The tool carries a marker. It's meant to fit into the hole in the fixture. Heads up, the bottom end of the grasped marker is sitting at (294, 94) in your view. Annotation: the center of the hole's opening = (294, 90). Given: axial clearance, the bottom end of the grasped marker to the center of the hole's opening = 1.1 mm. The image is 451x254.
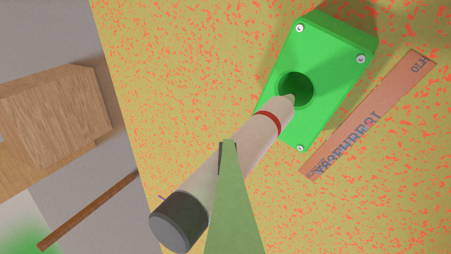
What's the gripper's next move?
It's lined up and straight, so push it straight in.

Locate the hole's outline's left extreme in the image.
(276, 86)

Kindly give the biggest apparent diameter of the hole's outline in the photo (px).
37

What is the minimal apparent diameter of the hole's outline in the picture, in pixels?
34

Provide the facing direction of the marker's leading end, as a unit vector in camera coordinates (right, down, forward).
[0.52, -0.46, 0.72]

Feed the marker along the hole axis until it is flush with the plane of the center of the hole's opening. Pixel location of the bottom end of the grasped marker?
(294, 93)
